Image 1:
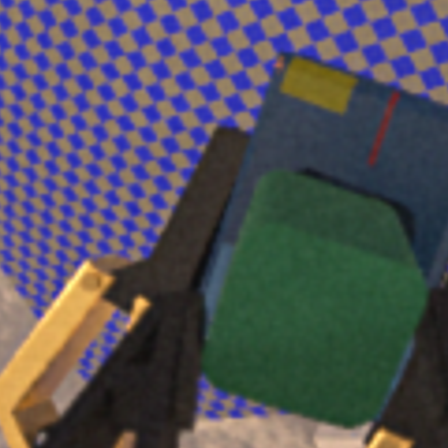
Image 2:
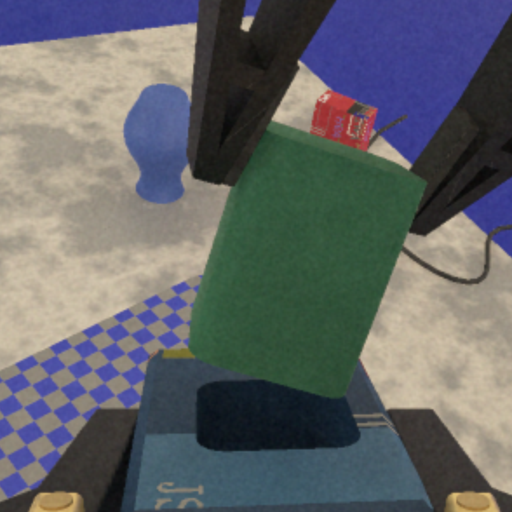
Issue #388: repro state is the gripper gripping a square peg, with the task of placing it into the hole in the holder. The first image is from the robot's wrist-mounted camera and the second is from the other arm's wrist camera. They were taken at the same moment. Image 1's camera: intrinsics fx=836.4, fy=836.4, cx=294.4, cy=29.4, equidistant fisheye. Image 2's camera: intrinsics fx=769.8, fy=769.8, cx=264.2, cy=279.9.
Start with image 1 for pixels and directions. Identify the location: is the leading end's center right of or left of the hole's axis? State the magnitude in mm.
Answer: left, 1.3 mm

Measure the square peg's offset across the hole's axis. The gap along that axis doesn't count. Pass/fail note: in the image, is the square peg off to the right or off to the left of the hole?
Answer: Off to the left

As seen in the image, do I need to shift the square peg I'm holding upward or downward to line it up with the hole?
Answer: downward

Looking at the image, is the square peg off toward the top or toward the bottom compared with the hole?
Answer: It's off toward the top of the image.

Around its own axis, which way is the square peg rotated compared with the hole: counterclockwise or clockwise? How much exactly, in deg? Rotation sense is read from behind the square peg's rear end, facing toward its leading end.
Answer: clockwise, 1°

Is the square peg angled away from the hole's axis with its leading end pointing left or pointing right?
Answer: left

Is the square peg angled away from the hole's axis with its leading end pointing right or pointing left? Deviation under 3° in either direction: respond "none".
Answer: left

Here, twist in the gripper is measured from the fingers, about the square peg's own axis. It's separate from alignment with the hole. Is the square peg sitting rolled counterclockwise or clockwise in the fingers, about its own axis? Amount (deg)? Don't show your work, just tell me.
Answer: clockwise, 20°

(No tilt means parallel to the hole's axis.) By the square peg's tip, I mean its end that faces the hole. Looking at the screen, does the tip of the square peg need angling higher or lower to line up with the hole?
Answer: Lower
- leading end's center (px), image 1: [311, 254]
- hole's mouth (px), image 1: [334, 251]
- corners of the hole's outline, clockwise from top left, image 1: [292, 161], [424, 211], [375, 339], [249, 286]
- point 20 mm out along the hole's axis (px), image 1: [304, 272]
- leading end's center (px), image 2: [264, 349]
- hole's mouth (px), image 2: [274, 411]
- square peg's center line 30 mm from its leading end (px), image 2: [321, 185]
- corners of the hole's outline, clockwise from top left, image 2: [196, 381], [337, 377], [366, 447], [195, 452]
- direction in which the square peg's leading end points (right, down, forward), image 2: [-0.31, 0.91, 0.26]
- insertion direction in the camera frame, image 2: [-0.01, 0.96, 0.29]
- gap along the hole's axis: 11.5 mm
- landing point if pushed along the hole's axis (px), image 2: [264, 409]
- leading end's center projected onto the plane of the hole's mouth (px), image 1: [327, 243]

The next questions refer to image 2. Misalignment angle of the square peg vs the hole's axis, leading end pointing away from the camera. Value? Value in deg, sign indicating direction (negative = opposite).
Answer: -1
